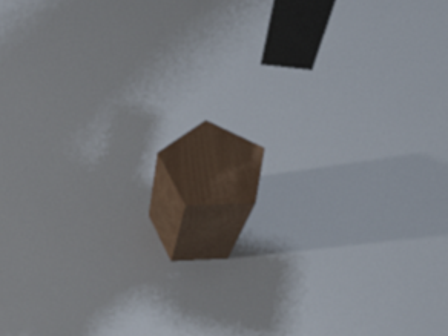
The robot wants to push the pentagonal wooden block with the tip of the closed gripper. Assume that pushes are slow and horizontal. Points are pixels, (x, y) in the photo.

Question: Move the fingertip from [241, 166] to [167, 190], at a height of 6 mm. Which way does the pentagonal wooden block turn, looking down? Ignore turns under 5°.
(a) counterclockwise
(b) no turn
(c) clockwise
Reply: a

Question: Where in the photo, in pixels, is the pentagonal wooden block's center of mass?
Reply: [203, 198]

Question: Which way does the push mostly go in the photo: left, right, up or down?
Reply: left
